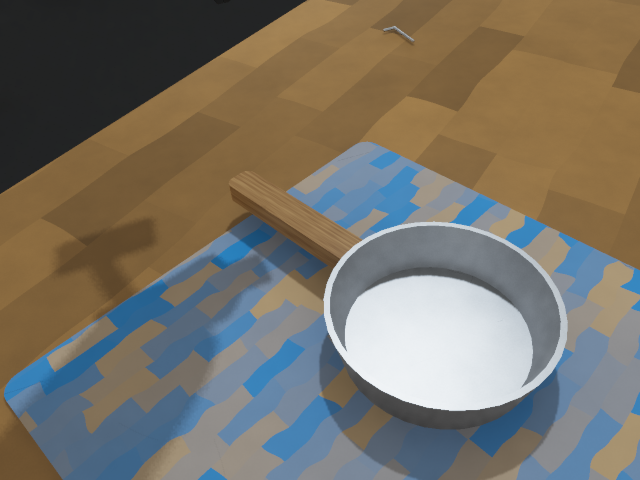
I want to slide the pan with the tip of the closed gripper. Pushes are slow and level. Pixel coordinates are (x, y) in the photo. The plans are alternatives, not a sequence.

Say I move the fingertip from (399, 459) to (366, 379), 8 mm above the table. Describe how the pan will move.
It slides, and turns clockwise by about 15° (seen from above).

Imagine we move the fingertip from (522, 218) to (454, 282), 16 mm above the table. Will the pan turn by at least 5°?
No.

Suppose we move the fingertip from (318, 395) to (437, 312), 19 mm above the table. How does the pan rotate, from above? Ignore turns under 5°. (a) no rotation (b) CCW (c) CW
b

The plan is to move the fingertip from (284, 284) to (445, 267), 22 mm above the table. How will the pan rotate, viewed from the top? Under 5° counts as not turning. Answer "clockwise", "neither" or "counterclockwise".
clockwise

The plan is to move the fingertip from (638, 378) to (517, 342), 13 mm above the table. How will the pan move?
It slides along with almost no turn.
